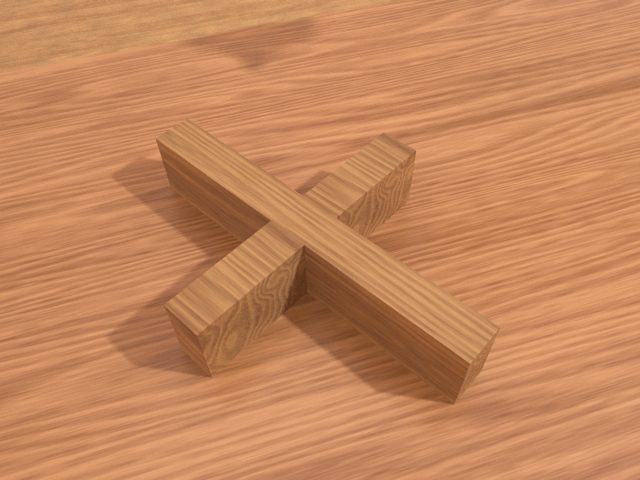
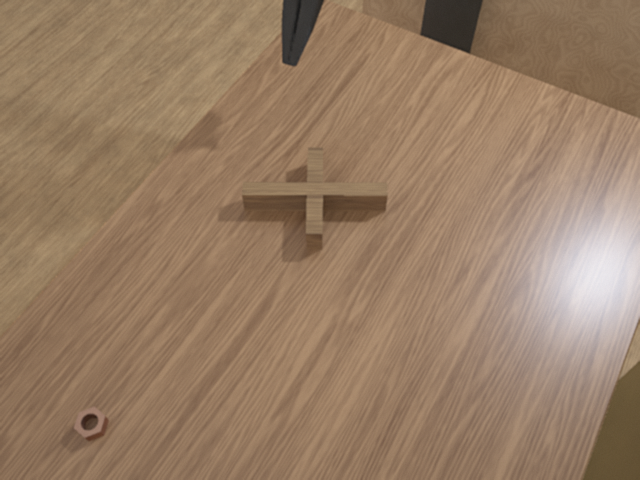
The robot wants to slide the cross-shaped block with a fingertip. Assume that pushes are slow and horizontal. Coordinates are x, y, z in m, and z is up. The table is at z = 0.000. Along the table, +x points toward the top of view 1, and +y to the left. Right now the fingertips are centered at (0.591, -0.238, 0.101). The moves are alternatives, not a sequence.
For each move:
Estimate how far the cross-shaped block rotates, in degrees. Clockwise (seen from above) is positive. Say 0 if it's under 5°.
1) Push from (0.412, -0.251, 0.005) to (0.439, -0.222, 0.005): 0
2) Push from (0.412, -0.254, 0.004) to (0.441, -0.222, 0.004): 0
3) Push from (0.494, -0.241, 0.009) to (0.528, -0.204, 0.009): -19
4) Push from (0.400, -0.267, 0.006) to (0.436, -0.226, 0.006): 0
